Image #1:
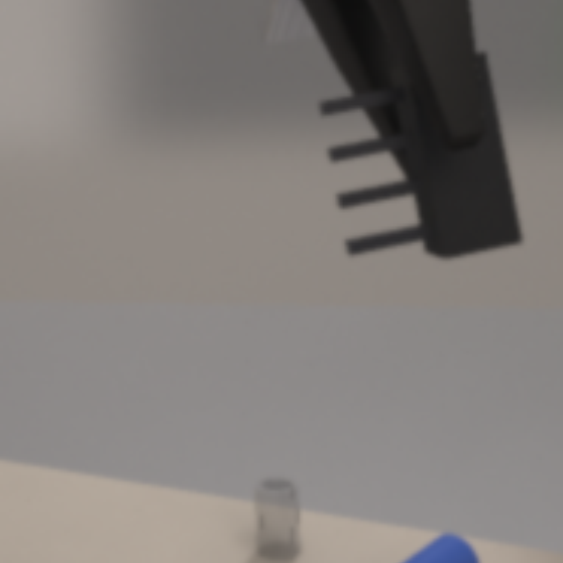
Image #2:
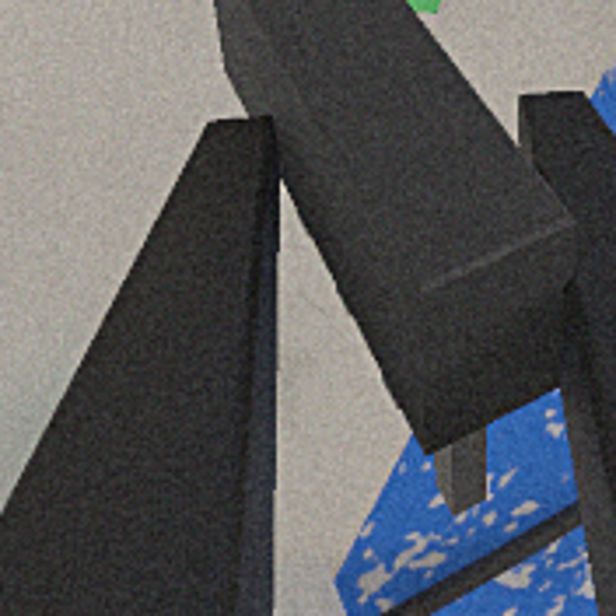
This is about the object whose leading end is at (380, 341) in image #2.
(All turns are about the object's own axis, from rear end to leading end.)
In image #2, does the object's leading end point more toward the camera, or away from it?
away
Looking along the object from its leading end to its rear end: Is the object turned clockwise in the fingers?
yes
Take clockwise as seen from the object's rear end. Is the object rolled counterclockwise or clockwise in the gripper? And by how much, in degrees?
23° counterclockwise
